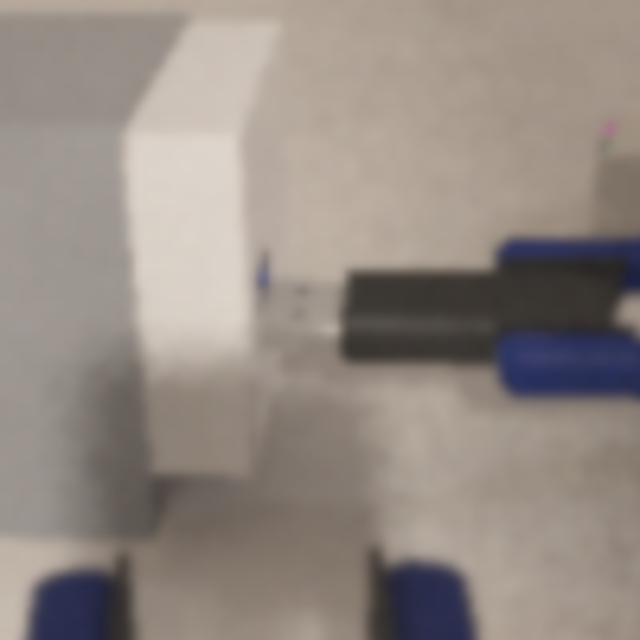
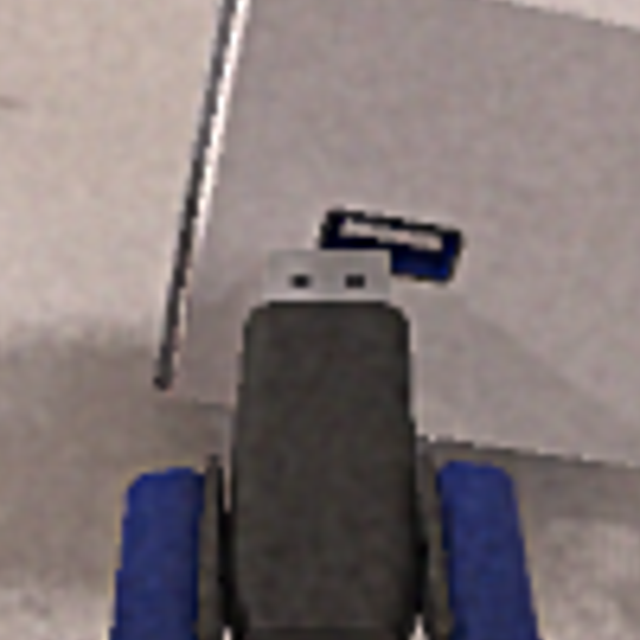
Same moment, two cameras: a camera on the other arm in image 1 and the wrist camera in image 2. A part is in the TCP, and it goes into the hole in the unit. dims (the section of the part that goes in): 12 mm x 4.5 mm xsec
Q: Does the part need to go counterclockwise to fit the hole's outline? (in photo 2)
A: No
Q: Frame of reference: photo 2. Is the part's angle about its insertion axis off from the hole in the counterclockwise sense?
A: Yes.
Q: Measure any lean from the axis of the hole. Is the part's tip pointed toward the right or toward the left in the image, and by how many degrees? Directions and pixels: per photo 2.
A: Toward the right, 2°
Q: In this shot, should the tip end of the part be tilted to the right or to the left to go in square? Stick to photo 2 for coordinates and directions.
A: It should be tilted to the left.
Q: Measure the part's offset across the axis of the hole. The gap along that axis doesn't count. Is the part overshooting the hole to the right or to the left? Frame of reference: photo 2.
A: left
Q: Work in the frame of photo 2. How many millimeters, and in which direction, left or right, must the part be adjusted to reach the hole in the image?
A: 6.1 mm, right
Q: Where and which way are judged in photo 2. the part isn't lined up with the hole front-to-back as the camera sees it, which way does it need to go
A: forward, toward the camera
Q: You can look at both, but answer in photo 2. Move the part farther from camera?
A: No
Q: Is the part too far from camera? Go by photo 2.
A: Yes
